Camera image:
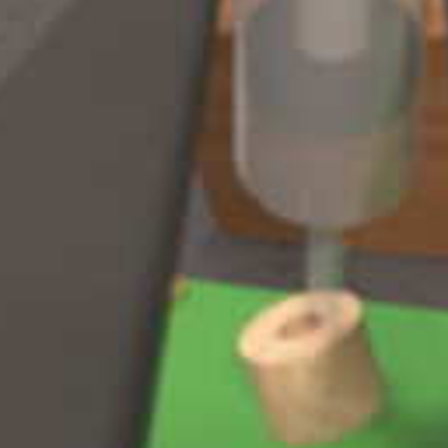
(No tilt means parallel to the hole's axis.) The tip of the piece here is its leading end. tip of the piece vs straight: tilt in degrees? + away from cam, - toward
+26°
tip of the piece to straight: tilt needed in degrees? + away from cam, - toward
-26°
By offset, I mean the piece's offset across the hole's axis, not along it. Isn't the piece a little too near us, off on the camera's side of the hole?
Yes
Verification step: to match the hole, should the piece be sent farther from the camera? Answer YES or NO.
YES
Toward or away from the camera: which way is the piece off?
Toward the camera
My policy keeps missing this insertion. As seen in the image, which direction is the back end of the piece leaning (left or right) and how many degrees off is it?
Right, 13 degrees
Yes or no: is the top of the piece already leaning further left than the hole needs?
no
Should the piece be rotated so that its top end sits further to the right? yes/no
no
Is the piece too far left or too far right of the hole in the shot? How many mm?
Right, 3 mm
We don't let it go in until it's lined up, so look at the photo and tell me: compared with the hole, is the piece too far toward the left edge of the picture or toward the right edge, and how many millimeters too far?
Toward the right edge, 3 mm
